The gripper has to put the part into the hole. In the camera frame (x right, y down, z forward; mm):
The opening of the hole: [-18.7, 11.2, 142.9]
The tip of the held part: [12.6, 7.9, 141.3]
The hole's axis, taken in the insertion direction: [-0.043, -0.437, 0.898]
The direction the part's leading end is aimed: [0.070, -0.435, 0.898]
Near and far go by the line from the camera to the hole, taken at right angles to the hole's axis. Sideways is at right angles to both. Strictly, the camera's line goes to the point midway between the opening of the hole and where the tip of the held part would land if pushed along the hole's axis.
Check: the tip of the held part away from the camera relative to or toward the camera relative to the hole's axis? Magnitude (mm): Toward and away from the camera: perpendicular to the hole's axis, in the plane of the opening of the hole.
Toward, 2.7 mm

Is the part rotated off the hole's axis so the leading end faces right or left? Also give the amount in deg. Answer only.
Right, 6.5 degrees

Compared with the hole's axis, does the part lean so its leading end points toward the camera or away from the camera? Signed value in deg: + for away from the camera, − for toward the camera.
0.3

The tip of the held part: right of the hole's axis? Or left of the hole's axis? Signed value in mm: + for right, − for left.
31.4
